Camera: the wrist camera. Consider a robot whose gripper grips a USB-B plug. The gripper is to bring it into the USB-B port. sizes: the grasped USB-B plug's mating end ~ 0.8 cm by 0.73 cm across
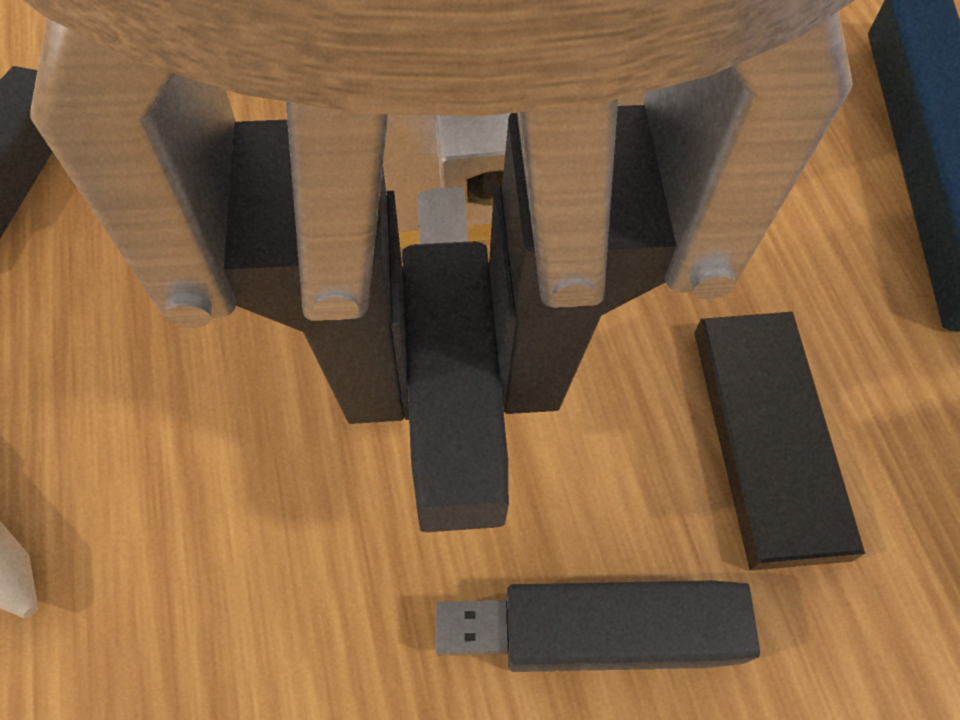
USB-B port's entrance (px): (490, 188)
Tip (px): (440, 202)
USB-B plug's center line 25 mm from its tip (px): (450, 339)
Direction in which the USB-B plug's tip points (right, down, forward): [-0.08, -0.89, 0.45]
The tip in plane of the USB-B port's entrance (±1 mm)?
No
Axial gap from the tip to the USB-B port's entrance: 3.7 mm
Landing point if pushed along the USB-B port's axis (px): (438, 184)
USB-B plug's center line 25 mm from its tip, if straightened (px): (456, 338)
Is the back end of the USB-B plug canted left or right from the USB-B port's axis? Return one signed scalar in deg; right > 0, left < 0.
-2
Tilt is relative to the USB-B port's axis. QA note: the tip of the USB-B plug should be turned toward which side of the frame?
Left
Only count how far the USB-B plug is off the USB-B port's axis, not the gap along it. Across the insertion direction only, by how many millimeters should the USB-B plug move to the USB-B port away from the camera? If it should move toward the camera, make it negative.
+2.8 mm
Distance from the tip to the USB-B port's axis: 8.9 mm
